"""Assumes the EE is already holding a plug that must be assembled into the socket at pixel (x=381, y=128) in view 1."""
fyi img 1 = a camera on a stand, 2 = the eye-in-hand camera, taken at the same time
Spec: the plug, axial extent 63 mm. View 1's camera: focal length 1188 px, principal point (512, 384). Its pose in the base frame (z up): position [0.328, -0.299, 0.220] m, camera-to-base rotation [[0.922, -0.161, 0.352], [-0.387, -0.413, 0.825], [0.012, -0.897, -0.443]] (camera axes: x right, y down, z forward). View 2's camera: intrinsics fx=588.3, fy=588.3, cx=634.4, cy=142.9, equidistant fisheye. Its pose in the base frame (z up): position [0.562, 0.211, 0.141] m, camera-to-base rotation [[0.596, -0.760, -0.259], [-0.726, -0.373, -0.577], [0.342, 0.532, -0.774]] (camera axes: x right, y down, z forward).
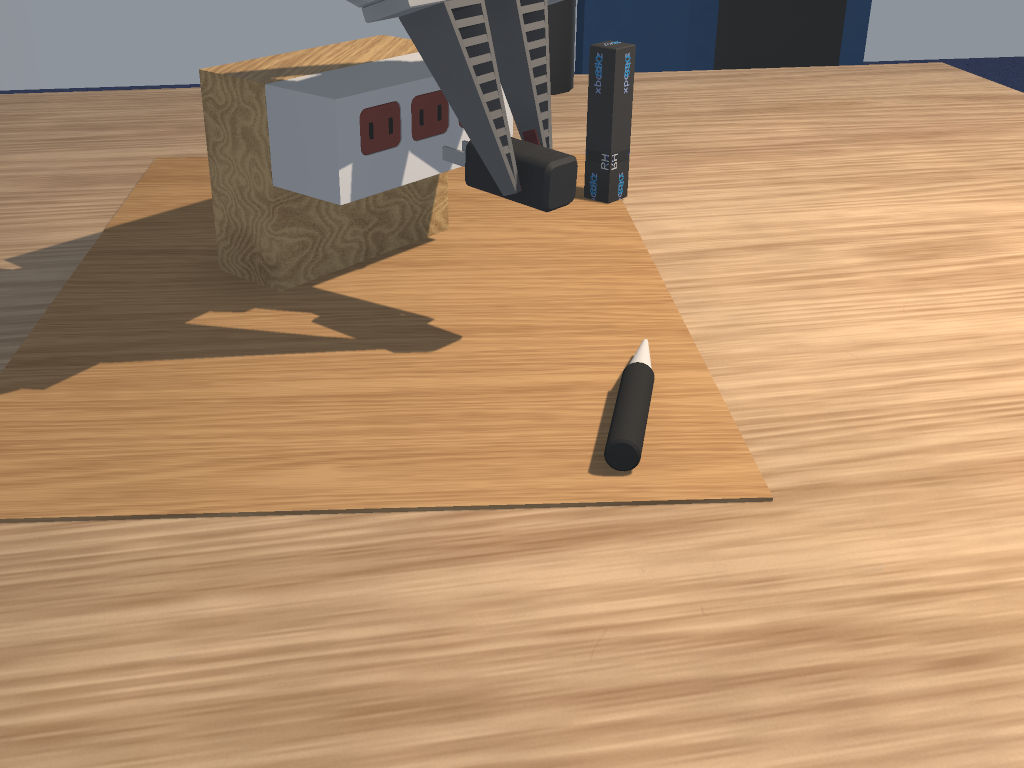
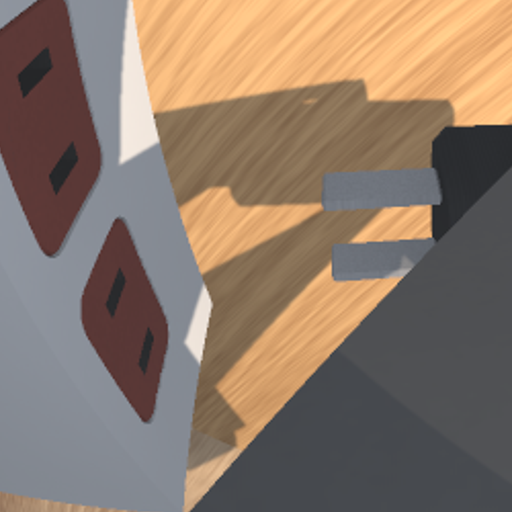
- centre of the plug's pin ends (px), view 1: (452, 149)
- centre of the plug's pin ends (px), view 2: (327, 228)
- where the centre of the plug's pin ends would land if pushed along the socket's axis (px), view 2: (116, 234)
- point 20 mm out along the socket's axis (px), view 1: (413, 135)
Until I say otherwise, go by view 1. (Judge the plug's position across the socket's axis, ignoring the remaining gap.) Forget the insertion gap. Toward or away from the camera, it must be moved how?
Toward the camera
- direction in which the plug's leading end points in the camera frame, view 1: [-0.76, -0.34, 0.55]
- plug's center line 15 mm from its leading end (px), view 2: (431, 222)
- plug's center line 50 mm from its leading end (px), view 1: (538, 177)
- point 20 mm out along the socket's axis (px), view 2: (249, 322)
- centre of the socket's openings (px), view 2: (131, 323)
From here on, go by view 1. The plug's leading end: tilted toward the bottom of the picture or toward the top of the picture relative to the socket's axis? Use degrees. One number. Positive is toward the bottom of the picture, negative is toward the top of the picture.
-3
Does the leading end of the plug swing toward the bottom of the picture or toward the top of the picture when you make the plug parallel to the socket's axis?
down
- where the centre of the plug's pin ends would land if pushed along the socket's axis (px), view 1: (398, 137)
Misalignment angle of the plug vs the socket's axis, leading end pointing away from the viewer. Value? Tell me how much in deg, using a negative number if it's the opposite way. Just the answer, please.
1
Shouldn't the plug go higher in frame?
Yes
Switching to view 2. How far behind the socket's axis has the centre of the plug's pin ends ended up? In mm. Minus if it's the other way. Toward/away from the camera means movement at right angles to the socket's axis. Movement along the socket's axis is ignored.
-3.5
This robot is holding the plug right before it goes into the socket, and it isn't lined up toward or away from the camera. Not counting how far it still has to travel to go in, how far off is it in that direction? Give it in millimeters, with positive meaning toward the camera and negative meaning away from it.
+3.5 mm
